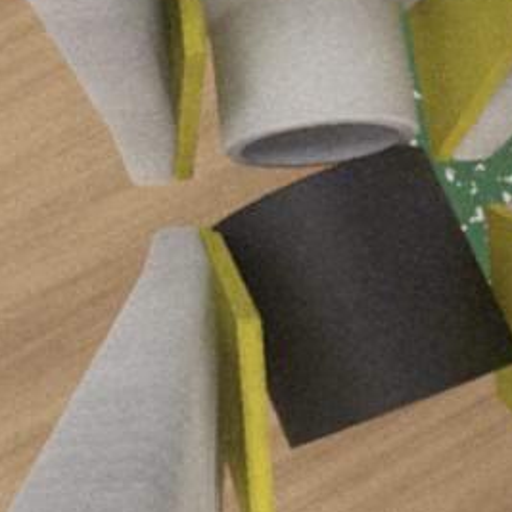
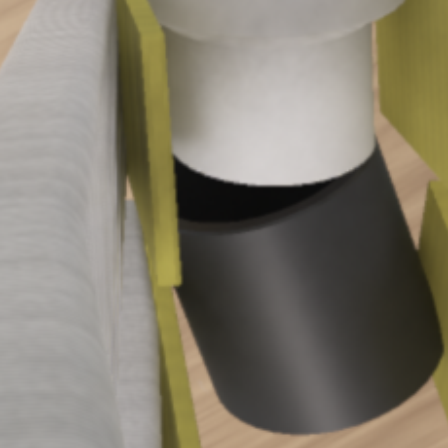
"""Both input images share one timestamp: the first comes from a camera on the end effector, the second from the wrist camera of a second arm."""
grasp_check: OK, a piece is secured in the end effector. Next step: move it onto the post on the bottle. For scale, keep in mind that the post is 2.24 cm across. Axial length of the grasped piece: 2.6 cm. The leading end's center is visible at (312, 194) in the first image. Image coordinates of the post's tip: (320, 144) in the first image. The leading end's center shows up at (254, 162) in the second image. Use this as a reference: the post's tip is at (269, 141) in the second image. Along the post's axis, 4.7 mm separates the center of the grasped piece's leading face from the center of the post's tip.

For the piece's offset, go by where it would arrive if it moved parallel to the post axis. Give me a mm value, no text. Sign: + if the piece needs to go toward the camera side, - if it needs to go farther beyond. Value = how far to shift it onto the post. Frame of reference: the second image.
4.6

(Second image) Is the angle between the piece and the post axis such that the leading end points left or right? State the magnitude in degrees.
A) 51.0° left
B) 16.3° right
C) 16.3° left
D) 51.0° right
C

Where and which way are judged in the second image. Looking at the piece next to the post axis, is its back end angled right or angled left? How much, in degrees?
Right, 16.3°
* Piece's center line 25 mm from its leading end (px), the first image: (403, 398)
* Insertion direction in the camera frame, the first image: [-0.06, -0.95, 0.30]
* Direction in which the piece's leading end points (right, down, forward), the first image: [-0.35, -0.89, 0.30]
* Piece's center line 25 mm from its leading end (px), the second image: (323, 346)
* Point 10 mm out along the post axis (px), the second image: (272, 224)
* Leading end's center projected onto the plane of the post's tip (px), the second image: (252, 124)
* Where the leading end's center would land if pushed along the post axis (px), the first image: (307, 155)
